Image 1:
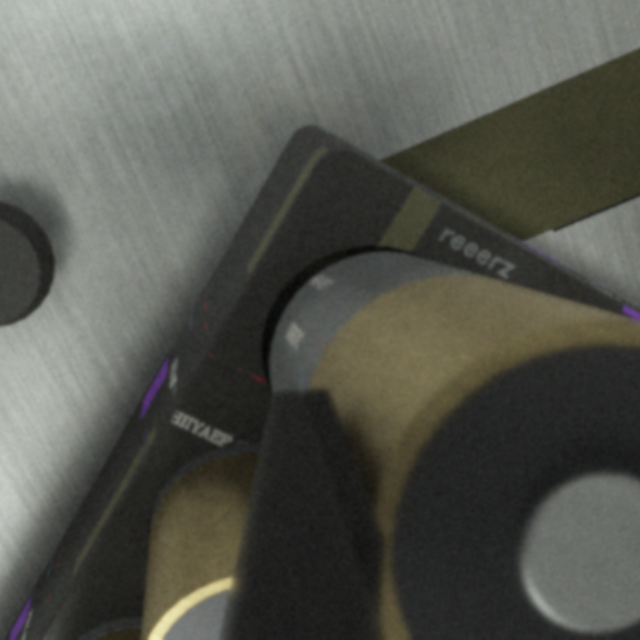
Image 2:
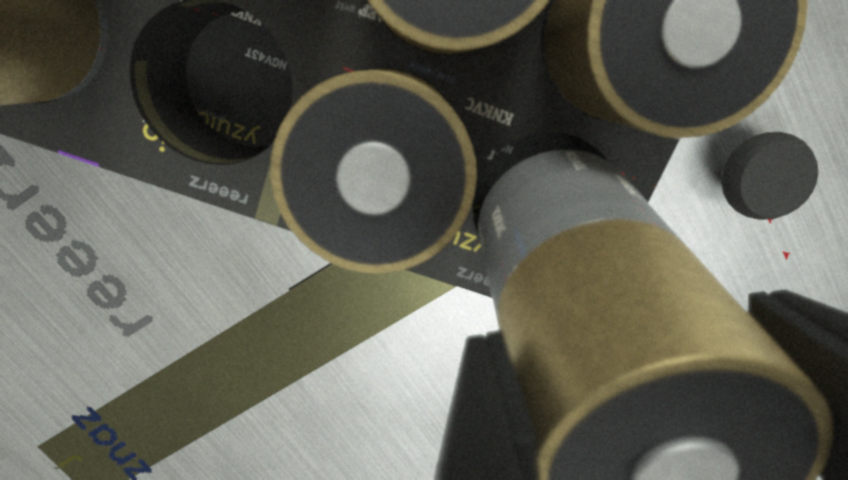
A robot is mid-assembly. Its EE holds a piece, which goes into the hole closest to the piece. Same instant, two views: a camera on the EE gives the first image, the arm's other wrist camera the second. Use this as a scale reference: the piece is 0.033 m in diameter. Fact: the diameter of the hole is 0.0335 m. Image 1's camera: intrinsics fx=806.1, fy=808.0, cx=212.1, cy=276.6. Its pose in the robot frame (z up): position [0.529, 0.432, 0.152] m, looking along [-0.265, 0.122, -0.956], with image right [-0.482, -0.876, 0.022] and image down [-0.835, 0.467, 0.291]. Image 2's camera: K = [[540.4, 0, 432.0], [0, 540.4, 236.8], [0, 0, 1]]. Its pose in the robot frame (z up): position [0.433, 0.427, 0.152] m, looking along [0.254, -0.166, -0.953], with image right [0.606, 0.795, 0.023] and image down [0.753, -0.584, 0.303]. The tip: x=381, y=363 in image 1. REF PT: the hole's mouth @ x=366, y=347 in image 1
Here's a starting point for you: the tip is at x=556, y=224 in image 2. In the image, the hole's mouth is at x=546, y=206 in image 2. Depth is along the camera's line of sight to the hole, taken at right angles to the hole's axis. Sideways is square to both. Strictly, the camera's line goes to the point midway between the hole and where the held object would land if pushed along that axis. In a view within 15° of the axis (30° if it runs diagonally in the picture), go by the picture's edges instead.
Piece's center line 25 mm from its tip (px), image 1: x=435, y=410
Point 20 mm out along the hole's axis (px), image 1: x=396, y=403
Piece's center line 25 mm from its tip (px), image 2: x=589, y=290
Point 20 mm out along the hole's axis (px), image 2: x=569, y=232
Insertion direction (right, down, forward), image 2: [-0.02, -0.30, 0.95]
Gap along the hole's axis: 9 mm
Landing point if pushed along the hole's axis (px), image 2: x=545, y=212
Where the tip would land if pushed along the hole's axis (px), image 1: x=367, y=340
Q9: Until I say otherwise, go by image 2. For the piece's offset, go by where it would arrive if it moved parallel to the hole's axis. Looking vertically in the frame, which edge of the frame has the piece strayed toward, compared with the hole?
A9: The bottom edge
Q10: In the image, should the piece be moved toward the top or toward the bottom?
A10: Top
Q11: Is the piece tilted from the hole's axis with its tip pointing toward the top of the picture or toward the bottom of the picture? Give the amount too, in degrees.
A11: Up, 11 degrees
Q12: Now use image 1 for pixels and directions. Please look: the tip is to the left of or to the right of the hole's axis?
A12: Right
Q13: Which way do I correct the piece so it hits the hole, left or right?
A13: left
